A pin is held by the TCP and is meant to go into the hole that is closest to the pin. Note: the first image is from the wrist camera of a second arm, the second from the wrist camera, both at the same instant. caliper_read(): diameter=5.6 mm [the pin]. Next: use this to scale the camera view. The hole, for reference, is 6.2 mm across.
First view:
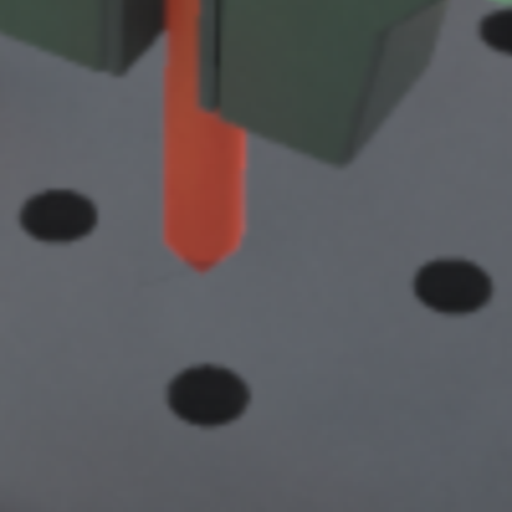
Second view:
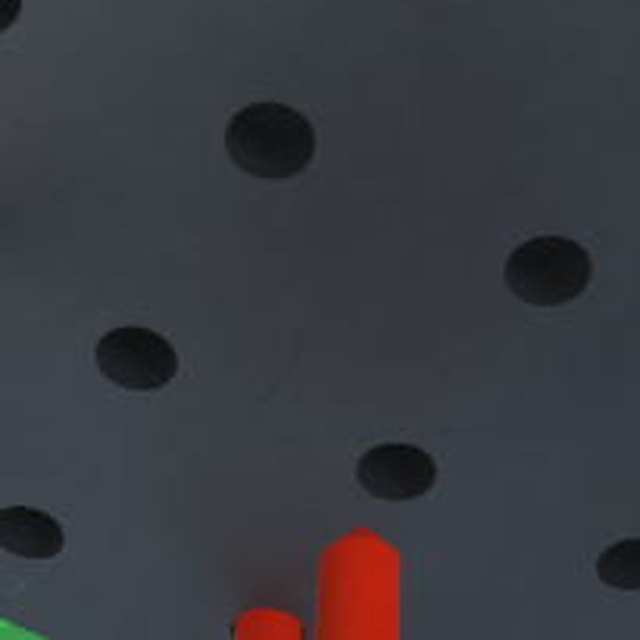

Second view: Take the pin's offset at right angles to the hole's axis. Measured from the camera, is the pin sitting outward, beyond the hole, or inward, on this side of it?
Inward
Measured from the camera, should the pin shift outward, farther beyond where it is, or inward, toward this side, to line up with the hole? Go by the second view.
Outward
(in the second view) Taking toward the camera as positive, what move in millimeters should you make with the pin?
-2.7 mm
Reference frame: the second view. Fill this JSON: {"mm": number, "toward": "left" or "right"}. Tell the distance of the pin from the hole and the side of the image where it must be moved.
{"mm": 2.4, "toward": "right"}
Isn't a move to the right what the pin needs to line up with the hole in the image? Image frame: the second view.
Yes
